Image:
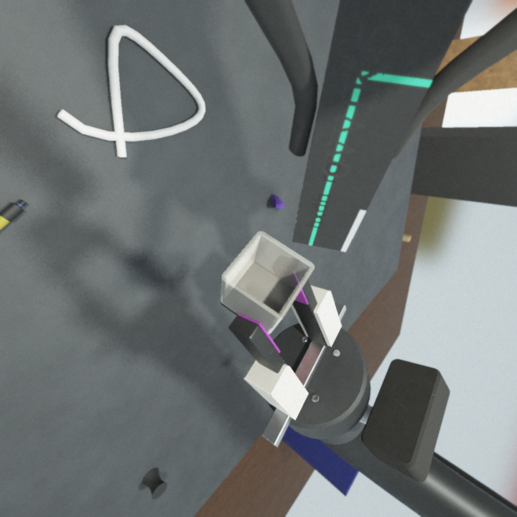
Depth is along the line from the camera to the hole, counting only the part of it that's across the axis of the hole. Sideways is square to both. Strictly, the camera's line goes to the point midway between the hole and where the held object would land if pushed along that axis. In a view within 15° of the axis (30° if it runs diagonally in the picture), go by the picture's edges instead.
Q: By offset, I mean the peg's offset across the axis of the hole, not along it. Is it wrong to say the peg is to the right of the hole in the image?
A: No
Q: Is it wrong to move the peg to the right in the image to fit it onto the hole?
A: Yes
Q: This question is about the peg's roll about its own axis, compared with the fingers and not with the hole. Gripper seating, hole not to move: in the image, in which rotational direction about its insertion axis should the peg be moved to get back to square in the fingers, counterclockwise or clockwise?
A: Counterclockwise
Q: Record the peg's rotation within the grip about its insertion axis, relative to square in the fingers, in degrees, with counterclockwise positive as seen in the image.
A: -11°
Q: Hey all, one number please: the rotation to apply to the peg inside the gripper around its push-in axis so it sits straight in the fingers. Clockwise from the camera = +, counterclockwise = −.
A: -11°
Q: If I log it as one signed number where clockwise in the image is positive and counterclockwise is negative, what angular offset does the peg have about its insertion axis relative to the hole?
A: -21°
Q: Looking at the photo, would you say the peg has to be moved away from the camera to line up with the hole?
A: No
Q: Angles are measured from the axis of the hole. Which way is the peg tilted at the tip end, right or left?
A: Right
